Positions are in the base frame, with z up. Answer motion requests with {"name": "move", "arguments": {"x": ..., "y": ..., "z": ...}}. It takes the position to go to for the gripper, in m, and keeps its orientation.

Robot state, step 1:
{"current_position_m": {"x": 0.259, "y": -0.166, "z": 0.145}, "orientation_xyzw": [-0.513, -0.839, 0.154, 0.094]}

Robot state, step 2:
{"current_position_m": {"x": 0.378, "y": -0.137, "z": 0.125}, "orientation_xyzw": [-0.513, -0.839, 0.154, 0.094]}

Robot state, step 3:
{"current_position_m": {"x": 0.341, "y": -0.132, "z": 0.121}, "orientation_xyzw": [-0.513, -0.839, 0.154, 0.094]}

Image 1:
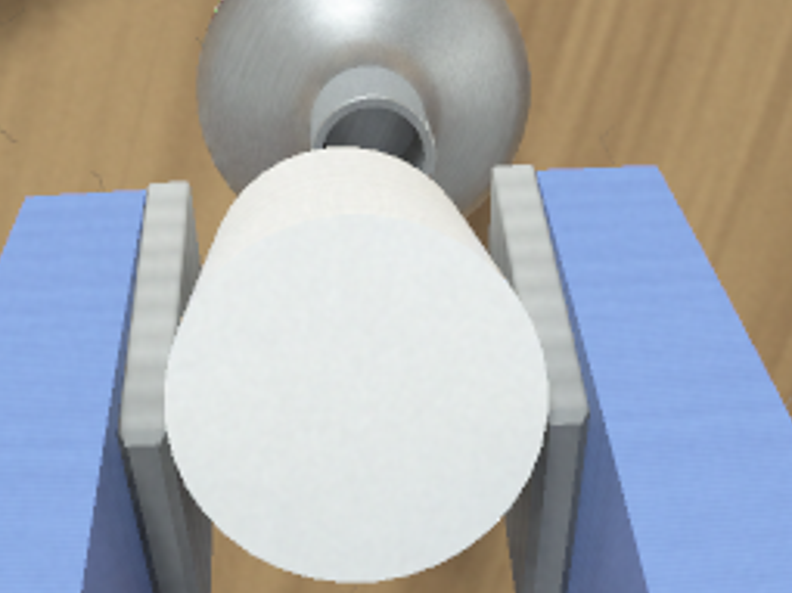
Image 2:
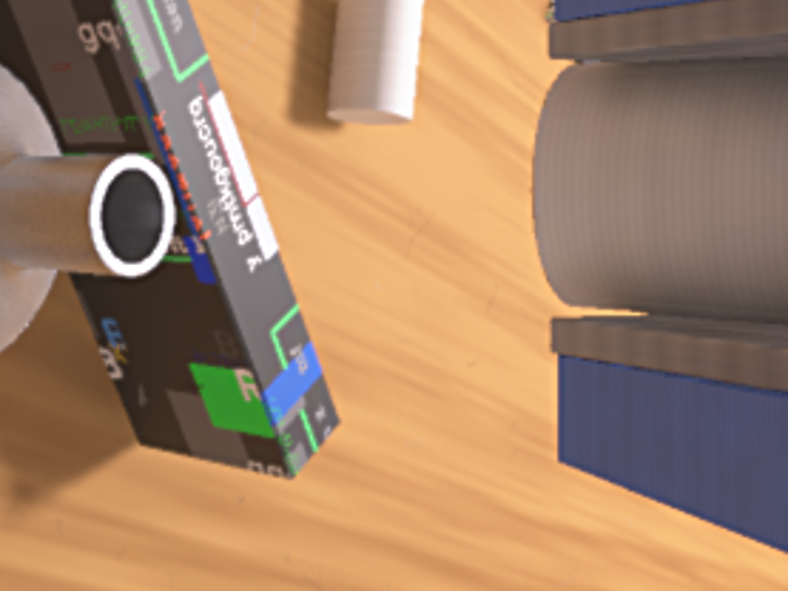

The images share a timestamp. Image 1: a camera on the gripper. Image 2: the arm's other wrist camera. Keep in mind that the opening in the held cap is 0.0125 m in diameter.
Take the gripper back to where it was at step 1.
{"name": "move", "arguments": {"x": 0.259, "y": -0.166, "z": 0.145}}
